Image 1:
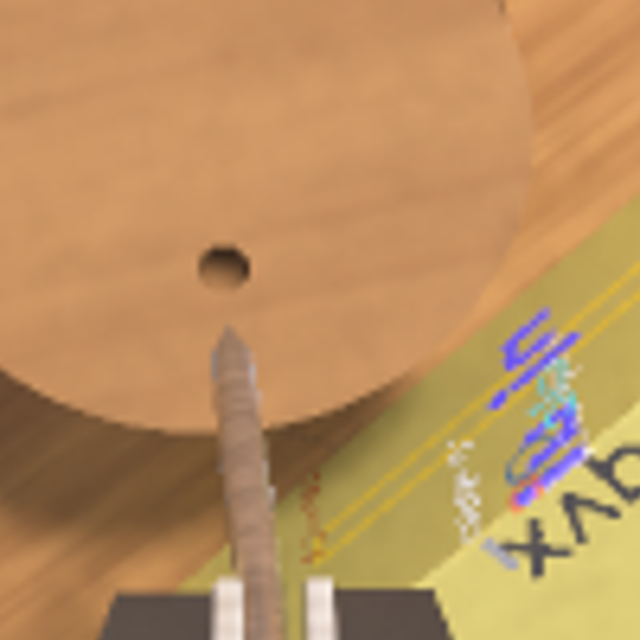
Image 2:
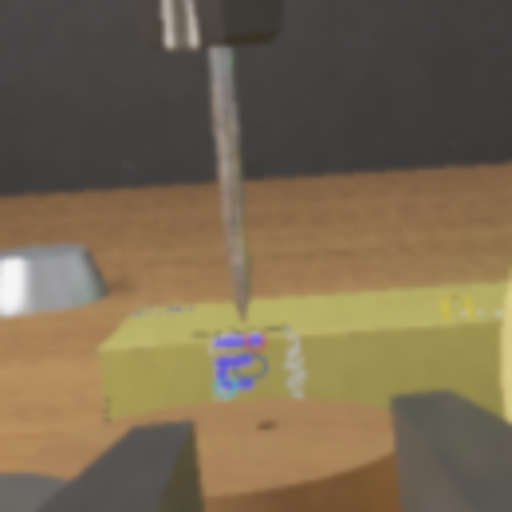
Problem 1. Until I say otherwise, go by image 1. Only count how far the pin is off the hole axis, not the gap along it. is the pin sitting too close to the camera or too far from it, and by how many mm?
too close to the camera, 4 mm
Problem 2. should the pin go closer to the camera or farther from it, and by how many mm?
farther from the camera, 4 mm
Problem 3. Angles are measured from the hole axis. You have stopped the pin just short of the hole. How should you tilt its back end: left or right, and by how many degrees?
Left, 3°
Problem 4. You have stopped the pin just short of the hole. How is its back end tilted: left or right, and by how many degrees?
Right, 3°
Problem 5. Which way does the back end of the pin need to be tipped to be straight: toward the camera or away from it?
The back end needs to be tipped toward the camera.
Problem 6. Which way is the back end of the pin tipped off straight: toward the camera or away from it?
The back end is tipped away from the camera.
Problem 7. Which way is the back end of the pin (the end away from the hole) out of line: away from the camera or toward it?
Away from the camera
